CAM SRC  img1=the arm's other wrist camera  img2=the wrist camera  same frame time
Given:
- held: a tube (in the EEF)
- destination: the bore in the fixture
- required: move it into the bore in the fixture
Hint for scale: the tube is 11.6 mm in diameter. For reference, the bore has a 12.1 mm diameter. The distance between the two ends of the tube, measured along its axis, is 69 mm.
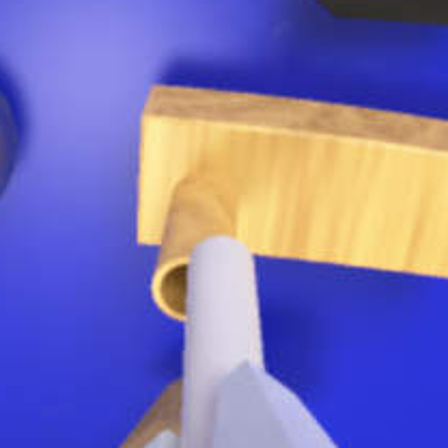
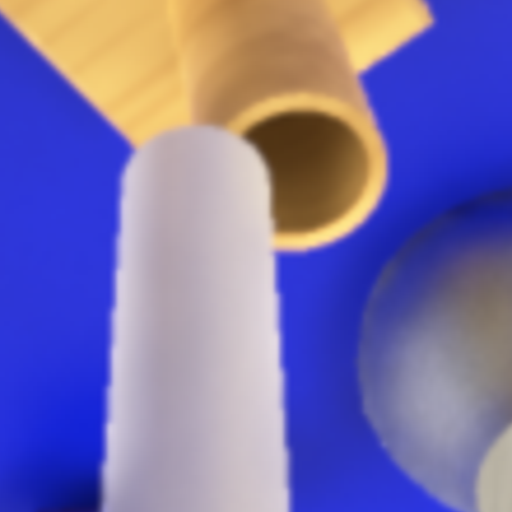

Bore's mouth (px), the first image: (192, 290)
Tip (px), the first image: (220, 265)
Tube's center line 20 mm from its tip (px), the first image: (222, 328)
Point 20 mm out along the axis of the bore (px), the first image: (182, 362)
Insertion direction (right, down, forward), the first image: [0.04, -0.69, 0.72]
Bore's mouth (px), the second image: (296, 173)
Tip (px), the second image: (195, 187)
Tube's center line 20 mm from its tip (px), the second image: (195, 338)
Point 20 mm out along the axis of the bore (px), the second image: (338, 319)
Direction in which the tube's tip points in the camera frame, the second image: [0.00, -0.72, 0.69]
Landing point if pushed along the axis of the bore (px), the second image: (194, 182)
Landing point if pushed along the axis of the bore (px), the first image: (221, 262)

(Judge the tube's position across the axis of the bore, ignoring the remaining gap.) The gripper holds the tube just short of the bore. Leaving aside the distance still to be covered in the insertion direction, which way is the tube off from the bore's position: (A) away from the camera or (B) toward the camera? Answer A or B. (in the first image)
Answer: B

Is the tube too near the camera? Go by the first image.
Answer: Yes

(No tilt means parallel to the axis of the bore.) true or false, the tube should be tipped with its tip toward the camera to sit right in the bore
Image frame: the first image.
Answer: true

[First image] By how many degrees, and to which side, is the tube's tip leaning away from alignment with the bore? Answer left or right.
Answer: 3 degrees, left
